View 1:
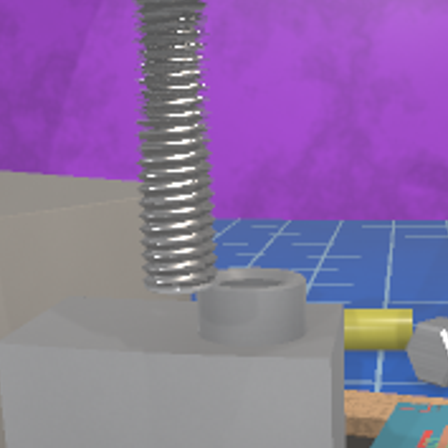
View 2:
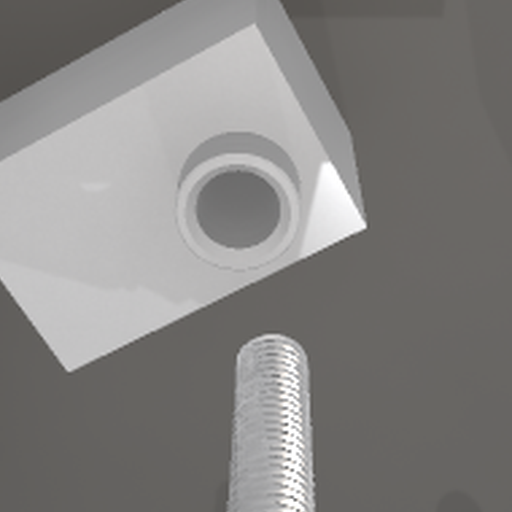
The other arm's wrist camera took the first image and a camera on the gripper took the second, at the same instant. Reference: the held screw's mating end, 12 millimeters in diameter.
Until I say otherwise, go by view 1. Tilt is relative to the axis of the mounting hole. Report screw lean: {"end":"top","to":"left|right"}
{"end":"top","to":"left"}
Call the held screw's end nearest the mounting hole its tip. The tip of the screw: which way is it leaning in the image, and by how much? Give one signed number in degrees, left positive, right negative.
-2°
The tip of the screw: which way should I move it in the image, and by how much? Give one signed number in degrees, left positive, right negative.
2°
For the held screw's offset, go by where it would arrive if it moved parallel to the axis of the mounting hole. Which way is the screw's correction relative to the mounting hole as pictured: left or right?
Right
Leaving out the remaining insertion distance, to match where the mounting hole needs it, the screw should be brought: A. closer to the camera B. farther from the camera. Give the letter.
B
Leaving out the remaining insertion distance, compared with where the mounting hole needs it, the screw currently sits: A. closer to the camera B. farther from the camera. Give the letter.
A
